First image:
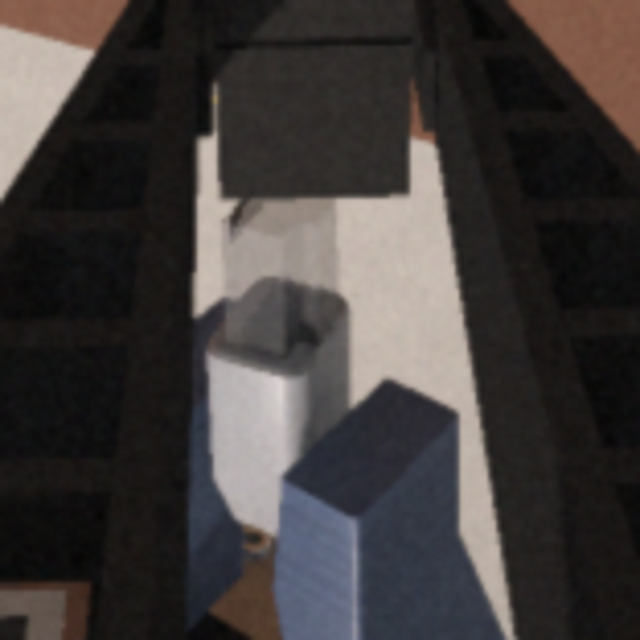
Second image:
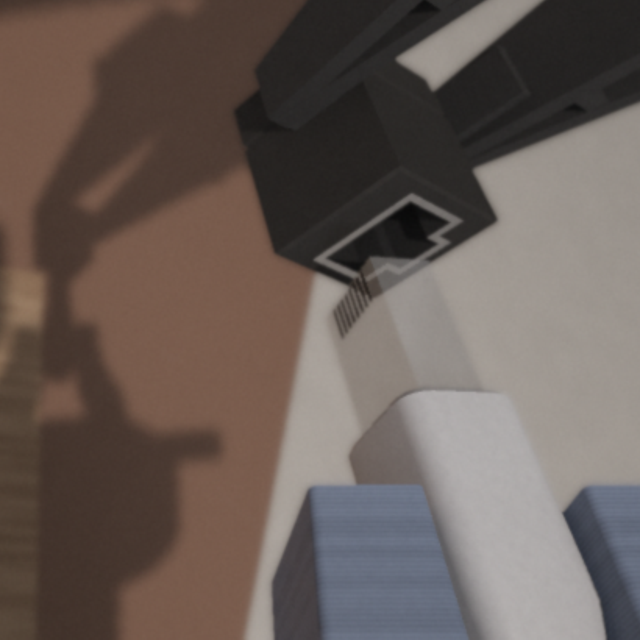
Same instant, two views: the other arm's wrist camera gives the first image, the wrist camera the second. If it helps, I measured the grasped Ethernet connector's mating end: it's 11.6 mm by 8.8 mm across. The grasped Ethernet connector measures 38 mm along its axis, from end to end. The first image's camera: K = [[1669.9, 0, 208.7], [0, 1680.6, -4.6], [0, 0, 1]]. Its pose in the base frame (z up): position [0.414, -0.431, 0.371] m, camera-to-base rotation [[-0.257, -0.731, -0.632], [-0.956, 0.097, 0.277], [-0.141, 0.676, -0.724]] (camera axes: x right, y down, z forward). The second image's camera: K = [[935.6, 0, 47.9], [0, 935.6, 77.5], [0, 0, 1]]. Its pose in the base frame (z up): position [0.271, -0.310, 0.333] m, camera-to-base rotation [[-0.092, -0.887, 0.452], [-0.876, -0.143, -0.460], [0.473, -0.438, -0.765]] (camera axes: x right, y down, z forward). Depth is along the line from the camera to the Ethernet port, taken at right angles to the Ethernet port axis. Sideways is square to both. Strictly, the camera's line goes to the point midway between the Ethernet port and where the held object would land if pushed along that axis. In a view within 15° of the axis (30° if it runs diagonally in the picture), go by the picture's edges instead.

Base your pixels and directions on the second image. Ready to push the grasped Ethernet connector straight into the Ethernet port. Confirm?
Not yet. Roll the grasped Ethernet connector 25° clockwise, as seen from its back end. Shift the grasped Ethernet connector 3.1 mm right and 2.2 mm away from the camera. Then guide it straight in.
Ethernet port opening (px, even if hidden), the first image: (310, 149)
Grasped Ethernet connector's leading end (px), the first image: (276, 198)
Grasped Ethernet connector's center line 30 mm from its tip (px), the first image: (282, 434)
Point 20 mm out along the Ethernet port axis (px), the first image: (312, 317)
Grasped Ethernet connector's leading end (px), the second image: (374, 288)
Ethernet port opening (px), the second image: (386, 240)
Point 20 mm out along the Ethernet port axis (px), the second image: (454, 409)
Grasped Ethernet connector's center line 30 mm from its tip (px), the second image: (488, 597)
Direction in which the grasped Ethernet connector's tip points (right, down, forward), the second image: [-0.07, -0.69, 0.72]
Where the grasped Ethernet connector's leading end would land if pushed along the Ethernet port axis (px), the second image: (355, 238)
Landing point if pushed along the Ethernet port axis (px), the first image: (274, 140)
